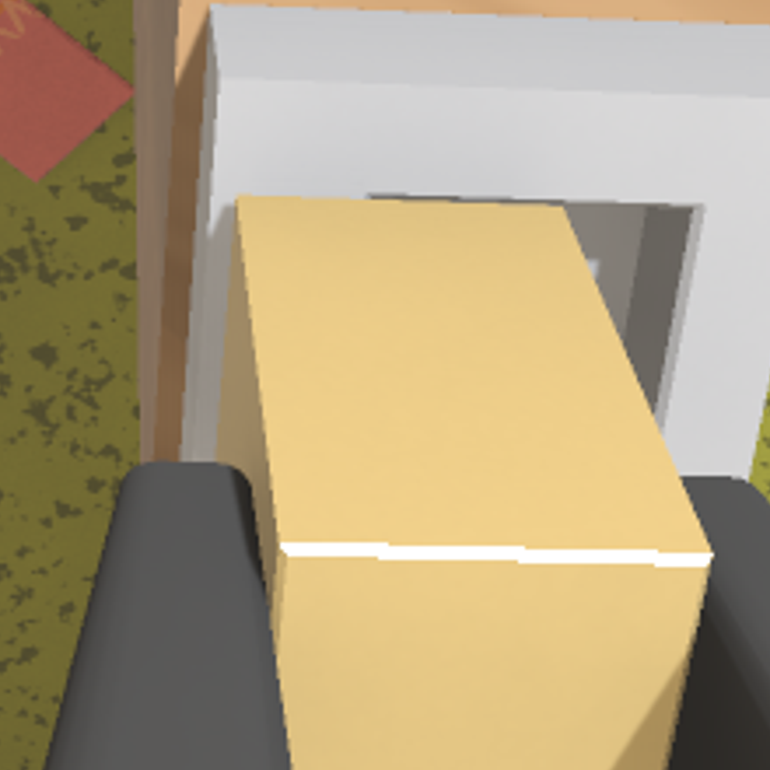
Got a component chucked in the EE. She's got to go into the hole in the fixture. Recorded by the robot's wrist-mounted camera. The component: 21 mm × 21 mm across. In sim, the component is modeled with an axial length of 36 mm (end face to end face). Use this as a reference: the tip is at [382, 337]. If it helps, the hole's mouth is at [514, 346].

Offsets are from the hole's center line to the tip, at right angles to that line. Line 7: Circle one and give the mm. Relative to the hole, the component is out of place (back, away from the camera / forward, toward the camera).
Forward, toward the camera, 4.3 mm

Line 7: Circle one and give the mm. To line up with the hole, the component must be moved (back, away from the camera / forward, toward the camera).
Back, away from the camera, 4.3 mm

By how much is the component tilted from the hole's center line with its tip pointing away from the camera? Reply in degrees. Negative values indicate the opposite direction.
0

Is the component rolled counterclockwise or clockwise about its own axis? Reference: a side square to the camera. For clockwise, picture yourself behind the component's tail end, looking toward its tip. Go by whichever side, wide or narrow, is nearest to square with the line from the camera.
Clockwise

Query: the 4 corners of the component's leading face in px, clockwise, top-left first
[241, 197], [553, 208], [513, 468], [220, 459]

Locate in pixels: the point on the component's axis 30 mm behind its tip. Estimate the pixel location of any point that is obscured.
[452, 637]

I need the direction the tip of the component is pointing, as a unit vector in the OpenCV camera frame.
[-0.03, -0.43, 0.90]

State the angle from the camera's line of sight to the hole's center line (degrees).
34°

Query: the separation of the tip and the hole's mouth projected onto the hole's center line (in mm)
1.4 mm

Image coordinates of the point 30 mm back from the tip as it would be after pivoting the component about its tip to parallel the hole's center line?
[452, 637]

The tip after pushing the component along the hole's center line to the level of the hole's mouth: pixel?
[379, 327]

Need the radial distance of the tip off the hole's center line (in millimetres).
9.3 mm
